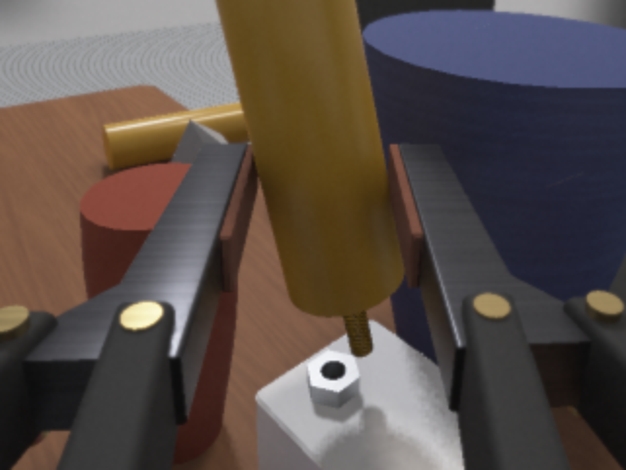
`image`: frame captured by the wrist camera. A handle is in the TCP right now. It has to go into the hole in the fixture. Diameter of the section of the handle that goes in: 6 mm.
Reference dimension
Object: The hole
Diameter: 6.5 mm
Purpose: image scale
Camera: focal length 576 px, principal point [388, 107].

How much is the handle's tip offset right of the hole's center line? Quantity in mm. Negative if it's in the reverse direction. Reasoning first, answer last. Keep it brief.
Lower end at [362, 349], hole at [333, 370]
Gap along the axis ≈ 6.1 mm
Pushed straight in, it lands at [361, 368]
Its miss has a component of 28.1 px right
Scale that way ≈ 4.01 px/mm
Offset = 28.1 / 4.01 = 7.0 mm
Answer: 7.0
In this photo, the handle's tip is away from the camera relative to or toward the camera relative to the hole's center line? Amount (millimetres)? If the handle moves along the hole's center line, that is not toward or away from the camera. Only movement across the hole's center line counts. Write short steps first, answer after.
Lower end at [362, 349], hole at [333, 370]
Gap along the axis ≈ 6.1 mm
Pushed straight in, it lands at [361, 368]
Its miss has a component of 1.5 px away from the camera
Scale that way ≈ 3.08 px/mm
Offset = 1.5 / 3.08 = 0.5 mm
Answer: away, 0.5 mm
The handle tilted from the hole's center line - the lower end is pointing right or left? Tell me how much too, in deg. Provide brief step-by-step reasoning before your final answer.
Lower end at [362, 349]
50 mm back along its center line: [322, 168]
If it were straight, that would be at [369, 166]
The difference has a component of 46.8 px left
At about 4.61 px/mm, that's 46.8 / 4.61 = 10.2 mm
Its tail end leans asin(10.2 / 50) = 12° that way, so its lower end points right
Answer: right, 12 deg
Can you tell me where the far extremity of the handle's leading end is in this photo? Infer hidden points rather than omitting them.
[362, 340]
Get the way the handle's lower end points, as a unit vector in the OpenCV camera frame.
[0.16, 0.93, 0.34]
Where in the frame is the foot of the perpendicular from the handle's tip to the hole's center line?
[333, 350]
